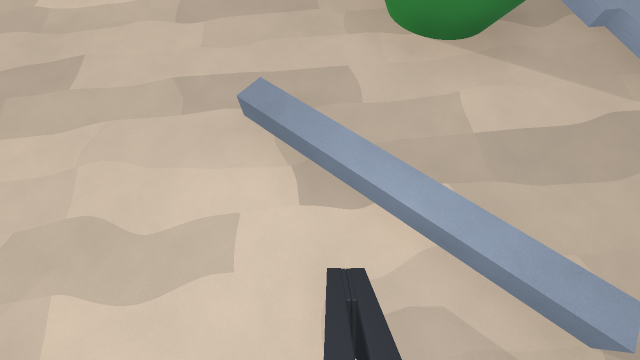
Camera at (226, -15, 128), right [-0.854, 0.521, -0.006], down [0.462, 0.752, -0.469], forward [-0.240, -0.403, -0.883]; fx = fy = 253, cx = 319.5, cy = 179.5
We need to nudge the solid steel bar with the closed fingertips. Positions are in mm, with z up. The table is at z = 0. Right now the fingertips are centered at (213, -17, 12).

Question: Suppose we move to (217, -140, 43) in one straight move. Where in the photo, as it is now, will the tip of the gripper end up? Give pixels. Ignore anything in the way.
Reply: (206, 65)

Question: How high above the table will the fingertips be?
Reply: 43 mm

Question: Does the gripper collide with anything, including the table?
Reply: No
